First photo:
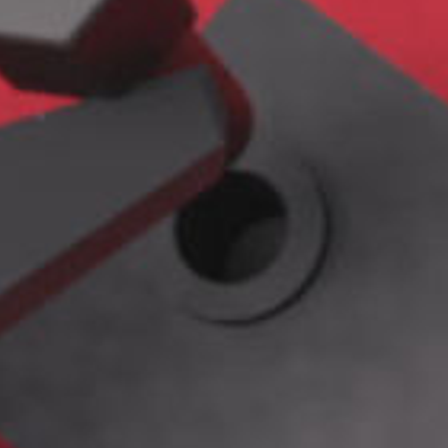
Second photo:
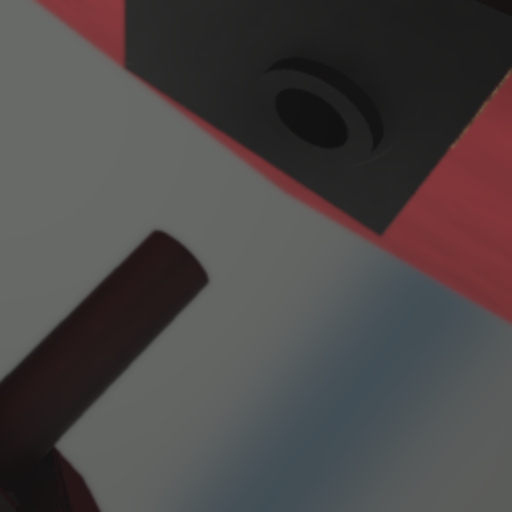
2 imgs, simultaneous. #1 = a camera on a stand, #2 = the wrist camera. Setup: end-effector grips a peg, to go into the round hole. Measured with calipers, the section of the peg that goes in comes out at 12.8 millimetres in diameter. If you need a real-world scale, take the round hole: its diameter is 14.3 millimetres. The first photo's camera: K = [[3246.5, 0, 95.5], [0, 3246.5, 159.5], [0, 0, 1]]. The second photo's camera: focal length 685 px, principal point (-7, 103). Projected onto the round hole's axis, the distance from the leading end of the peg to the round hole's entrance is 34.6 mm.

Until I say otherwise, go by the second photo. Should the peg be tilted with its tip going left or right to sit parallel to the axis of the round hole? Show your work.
Tip at (179, 257)
30 mm back along its center line: (57, 381)
If it were straight, that would be at (63, 386)
The difference has a component of 7.7 px left
At about 6.49 px/mm, that's 7.7 / 6.49 = 1.2 mm
Its tail end leans asin(1.2 / 30) = 2° that way, so its tip points right
Final answer: Left

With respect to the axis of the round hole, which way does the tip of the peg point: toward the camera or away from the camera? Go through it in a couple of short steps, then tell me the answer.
If it were straight, the peg would be seen about 70° from end-on
It's seen about 72° from end-on
Its tail end leans 72 - 70 = 2° away from the camera, so its tip points toward the camera
Final answer: Toward

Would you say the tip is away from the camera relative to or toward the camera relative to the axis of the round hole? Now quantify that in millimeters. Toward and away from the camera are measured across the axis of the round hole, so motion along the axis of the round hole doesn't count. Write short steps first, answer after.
The second photo: tip at (179, 257), round hole at (310, 118)
The first photo: tip at (196, 123), round hole at (230, 226)
Let g be the gap along the axis, d the offset away from the second photo's camera, and s the offset to the right in the second photo
s ≈ -0.7 mm
In the second photo it looks 32.2 mm out along the axis: 0.83 g + 0.56 d = 32.2
In the first photo it looks -6.1 mm across the axis (down is positive): -0.99 d - 0.14 s = -6.1
Solving: g = 34.6 mm, d = 6.3 mm
Final answer: Away, 6.3 mm
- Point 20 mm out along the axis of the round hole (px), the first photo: (185, 187)
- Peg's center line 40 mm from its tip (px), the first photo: (107, 24)
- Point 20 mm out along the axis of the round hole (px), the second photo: (244, 192)
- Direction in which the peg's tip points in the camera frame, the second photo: [0.74, -0.62, 0.26]
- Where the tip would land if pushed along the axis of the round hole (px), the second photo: (294, 130)
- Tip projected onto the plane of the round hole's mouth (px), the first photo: (273, 196)

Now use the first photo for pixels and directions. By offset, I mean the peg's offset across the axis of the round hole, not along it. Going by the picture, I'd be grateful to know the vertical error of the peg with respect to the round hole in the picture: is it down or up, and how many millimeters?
Up, 3.3 mm

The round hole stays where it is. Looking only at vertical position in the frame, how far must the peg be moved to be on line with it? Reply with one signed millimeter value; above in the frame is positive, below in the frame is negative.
-3.3 mm

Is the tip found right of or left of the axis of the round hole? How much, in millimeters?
Right, 5.3 mm

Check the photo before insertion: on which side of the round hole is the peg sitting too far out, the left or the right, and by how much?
The right, 5.3 mm
